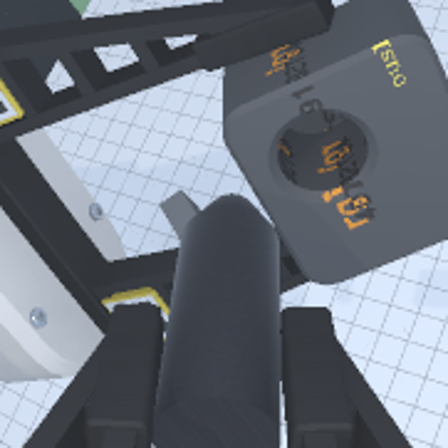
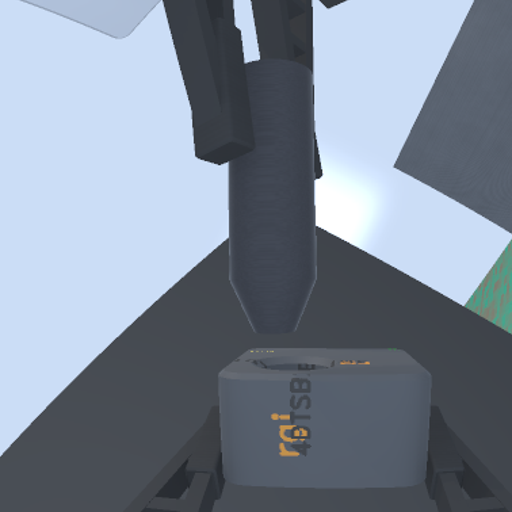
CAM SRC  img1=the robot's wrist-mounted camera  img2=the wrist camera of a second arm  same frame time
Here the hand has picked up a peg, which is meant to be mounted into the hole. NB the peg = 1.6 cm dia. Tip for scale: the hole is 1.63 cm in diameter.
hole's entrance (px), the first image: [323, 157]
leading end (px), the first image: [232, 212]
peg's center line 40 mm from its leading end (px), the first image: [219, 385]
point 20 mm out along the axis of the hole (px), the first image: [335, 225]
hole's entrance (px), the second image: [295, 362]
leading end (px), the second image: [274, 331]
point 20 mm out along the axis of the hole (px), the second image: [294, 273]
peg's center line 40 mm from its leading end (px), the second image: [271, 120]
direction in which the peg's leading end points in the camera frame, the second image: [0.02, 1.00, 0.08]
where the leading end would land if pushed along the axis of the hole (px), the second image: [275, 377]
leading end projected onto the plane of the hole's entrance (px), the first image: [232, 184]
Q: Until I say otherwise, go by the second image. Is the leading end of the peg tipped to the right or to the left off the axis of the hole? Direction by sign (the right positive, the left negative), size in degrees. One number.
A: 2
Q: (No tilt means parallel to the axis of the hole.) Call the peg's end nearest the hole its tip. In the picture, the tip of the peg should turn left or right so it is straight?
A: left
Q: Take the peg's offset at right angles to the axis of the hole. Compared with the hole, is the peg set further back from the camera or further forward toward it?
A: Further forward
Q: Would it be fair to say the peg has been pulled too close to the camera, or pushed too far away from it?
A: pulled
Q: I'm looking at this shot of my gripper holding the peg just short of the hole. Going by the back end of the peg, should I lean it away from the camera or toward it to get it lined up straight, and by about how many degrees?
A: Away from the camera, 2°
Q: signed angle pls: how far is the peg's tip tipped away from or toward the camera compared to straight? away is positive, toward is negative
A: +2°
